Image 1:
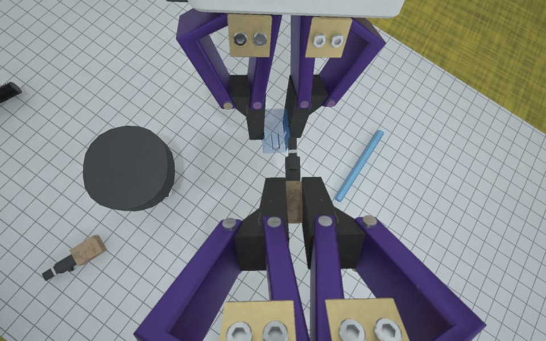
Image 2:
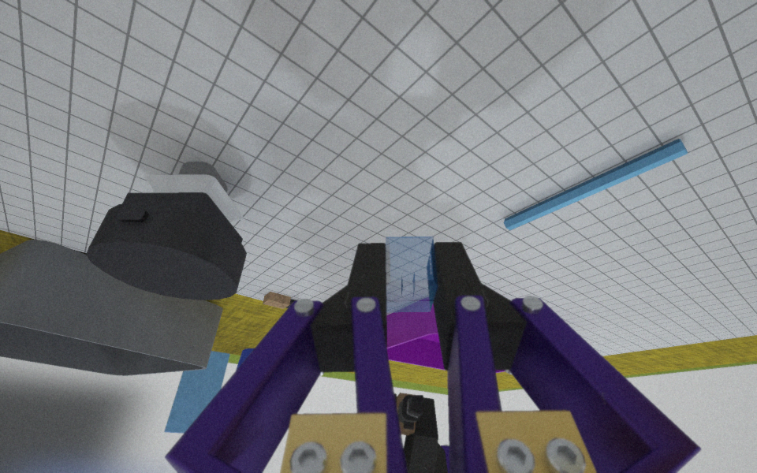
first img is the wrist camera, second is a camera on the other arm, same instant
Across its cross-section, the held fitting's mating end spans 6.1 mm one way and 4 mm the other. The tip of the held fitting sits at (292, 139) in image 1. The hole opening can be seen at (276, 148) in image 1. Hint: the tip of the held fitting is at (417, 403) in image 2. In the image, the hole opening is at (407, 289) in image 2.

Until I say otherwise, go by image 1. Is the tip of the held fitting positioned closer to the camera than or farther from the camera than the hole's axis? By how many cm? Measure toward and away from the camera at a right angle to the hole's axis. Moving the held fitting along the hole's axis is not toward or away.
3.59 cm closer
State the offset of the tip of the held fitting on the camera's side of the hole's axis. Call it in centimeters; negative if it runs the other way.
3.59
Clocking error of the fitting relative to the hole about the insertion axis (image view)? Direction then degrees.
CCW 8 deg
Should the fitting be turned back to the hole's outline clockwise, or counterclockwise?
clockwise
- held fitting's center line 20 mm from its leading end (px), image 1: (292, 179)
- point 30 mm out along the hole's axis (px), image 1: (281, 196)
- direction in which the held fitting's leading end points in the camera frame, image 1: [0.00, -0.97, 0.26]
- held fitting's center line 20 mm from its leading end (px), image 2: (408, 411)
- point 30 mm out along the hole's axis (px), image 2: (403, 317)
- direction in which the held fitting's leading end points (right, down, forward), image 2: [0.10, -0.53, -0.84]
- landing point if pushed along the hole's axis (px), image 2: (419, 400)
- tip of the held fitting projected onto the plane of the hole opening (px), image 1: (290, 123)
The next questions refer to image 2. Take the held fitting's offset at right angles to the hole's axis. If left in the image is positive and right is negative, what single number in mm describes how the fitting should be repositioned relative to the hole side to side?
+11.8 mm
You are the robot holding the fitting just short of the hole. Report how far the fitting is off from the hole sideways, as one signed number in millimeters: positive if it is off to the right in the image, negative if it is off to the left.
+11.8 mm
